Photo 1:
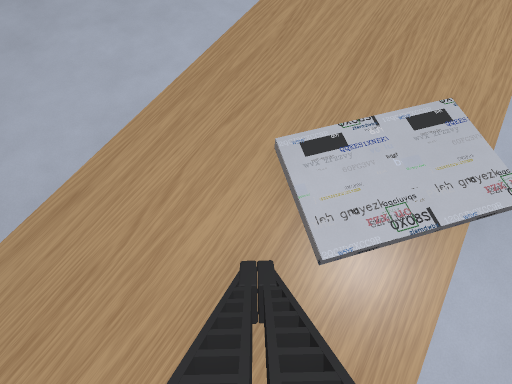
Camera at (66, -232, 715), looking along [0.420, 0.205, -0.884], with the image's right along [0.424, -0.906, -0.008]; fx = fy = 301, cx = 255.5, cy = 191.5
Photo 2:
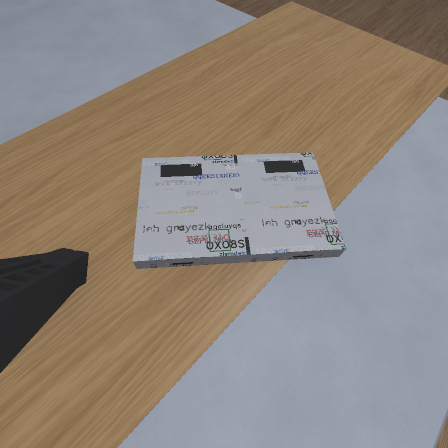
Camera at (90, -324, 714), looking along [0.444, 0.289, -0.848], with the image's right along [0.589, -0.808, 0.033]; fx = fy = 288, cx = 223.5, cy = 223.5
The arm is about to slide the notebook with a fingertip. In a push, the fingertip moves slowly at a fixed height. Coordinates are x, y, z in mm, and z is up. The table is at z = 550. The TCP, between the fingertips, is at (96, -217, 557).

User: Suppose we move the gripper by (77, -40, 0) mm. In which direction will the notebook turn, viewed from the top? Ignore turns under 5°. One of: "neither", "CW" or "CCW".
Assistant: neither
